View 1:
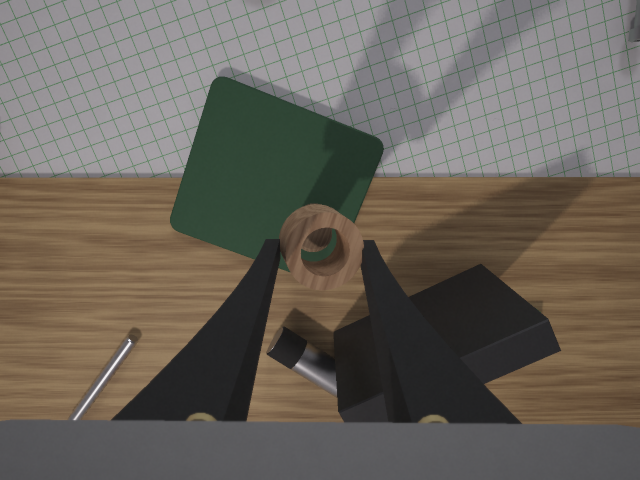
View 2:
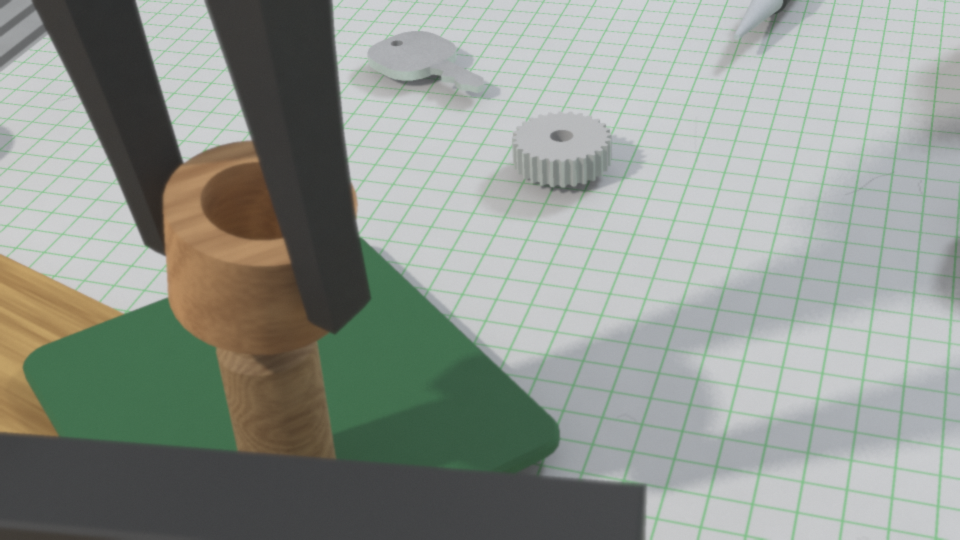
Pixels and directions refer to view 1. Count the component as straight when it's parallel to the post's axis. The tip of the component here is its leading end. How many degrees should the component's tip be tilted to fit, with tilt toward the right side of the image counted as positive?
13°
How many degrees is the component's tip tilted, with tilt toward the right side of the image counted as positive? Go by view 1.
-13°
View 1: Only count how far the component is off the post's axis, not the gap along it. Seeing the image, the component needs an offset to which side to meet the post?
The left
